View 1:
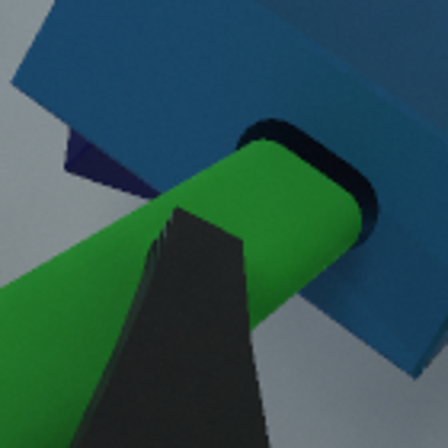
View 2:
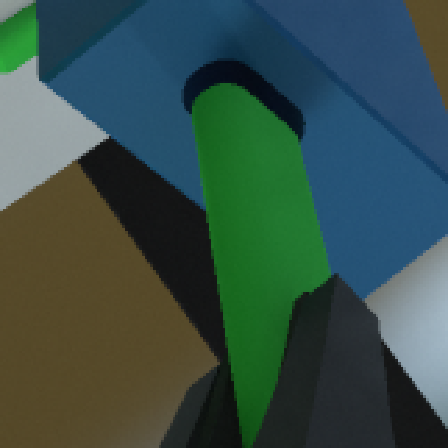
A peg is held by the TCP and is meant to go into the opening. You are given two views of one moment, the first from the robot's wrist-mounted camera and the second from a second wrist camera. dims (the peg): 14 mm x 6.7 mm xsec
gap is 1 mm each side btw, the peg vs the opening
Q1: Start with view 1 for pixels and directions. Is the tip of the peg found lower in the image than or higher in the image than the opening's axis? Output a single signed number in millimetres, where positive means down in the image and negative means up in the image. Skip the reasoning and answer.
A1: 0.3
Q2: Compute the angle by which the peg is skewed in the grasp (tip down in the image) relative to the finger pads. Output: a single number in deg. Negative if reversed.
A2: 0
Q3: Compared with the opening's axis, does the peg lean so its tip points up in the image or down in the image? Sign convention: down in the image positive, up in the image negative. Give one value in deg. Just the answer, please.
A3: 0
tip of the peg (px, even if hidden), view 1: (300, 194)
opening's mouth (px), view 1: (305, 184)
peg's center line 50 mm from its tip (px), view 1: (57, 364)
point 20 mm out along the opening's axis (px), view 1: (227, 238)
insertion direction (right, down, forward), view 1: [0.32, -0.03, 0.95]
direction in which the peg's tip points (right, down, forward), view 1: [0.31, -0.03, 0.95]
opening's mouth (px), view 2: (244, 111)
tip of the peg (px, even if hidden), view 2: (244, 123)
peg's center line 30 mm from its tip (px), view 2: (283, 316)
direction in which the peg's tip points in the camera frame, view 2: [-0.23, -0.47, 0.85]
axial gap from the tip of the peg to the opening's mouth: 2.7 mm
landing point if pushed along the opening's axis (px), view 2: (241, 109)
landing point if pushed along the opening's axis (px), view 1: (309, 188)
